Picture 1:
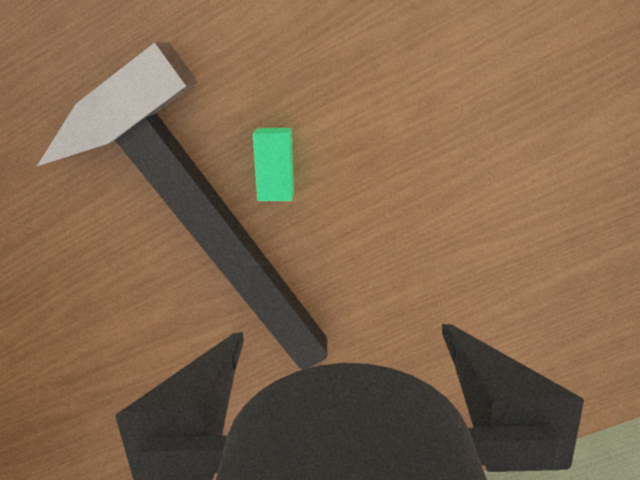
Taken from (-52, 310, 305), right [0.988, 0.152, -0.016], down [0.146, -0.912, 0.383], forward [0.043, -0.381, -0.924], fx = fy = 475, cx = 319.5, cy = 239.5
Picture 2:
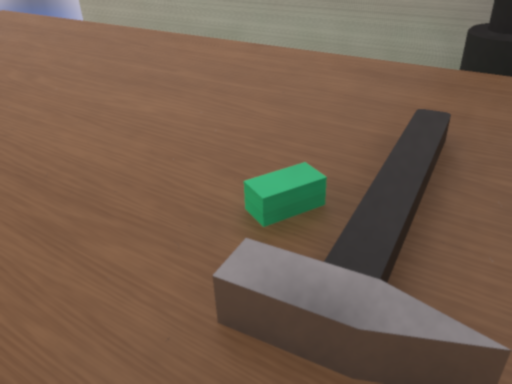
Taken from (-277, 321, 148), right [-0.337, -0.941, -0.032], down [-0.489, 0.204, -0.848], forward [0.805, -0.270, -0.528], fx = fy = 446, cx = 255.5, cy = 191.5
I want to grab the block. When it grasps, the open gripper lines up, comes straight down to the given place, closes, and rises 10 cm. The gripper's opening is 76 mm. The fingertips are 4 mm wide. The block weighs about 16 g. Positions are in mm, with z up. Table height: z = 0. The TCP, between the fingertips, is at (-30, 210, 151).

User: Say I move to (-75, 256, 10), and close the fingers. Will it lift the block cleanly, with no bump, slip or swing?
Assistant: Yes.

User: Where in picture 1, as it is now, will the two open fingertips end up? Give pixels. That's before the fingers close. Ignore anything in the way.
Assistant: (216, 135) and (339, 128)

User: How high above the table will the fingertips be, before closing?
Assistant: 10 mm
